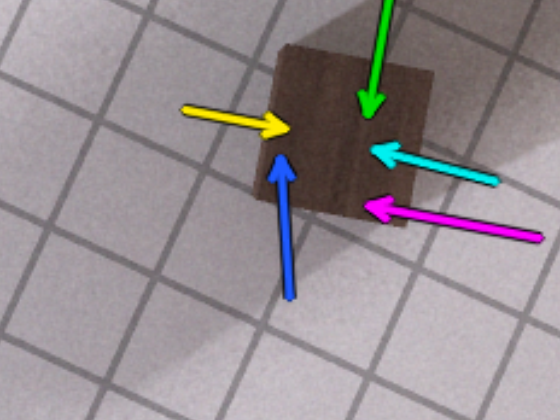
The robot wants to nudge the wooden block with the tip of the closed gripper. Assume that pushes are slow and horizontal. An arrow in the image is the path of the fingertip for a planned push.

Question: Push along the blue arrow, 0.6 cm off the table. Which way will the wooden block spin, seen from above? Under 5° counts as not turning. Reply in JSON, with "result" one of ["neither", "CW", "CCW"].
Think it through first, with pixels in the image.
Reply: The push goes from [289, 297] to [280, 159].
In the image, it goes mostly up.
The center of mass is at [339, 136]. Projected to the push's height, it's at [334, 136].
The push's line passes left of the center of mass.
Pushing up, left of the center of mass, turns it clockwise.
Answer: {"result": "CW"}
